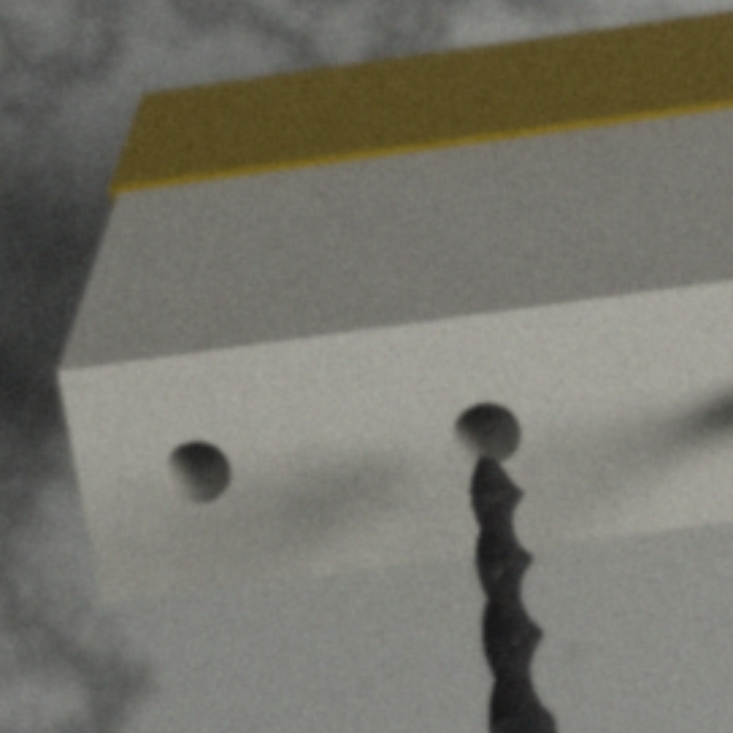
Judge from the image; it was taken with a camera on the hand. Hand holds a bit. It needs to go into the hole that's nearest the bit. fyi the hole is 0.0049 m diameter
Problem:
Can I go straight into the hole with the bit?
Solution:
Not yet. Swing the bit's rear end 2 deg away from the camera, pivoting on its leading end. Then slide it straight in.
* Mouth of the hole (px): (486, 434)
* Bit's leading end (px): (495, 476)
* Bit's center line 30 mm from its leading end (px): (522, 721)
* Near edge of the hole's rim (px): (482, 402)
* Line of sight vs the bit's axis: 25 deg
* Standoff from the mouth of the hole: 6.8 mm
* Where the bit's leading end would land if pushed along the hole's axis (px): (488, 432)
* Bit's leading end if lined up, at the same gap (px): (493, 478)
